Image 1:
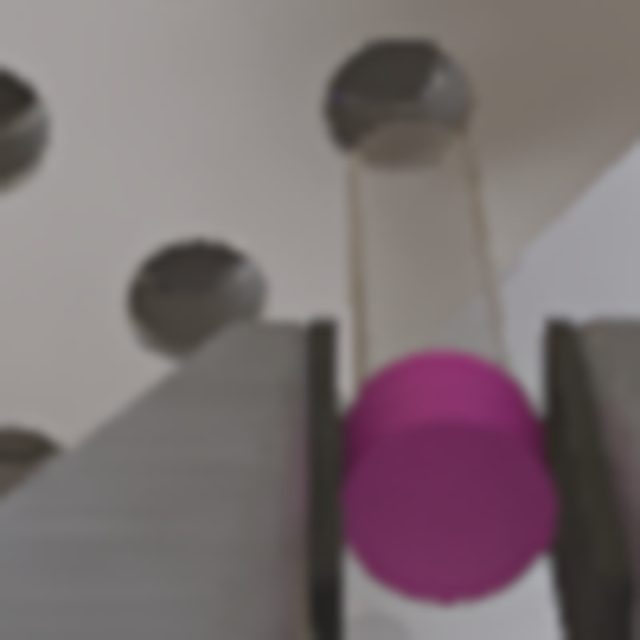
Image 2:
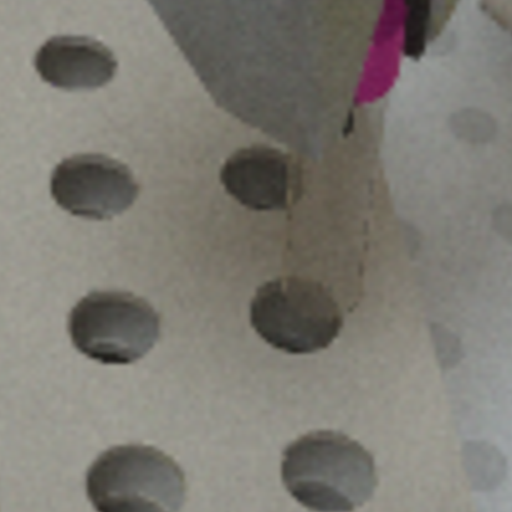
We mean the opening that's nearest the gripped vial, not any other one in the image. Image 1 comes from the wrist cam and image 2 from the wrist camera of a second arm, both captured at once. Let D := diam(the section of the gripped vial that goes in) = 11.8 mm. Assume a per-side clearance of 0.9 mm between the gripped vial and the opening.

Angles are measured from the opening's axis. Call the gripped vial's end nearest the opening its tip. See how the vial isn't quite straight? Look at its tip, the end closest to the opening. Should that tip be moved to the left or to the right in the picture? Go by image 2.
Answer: Left
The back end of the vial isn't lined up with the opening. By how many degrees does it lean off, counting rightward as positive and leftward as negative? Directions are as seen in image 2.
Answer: -5°
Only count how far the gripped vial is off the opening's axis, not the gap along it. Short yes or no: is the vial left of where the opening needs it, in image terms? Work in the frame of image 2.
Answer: No
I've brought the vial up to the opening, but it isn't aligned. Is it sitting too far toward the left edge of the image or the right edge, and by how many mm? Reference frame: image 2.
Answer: The right edge, 2.8 mm
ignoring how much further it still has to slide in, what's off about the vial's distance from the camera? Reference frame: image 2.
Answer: it's too close
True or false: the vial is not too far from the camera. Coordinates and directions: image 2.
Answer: True
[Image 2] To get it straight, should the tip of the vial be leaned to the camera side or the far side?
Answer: Lean it 3° to the camera side.
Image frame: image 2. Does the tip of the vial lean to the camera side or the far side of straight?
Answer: It leans to the far side, by 3°.
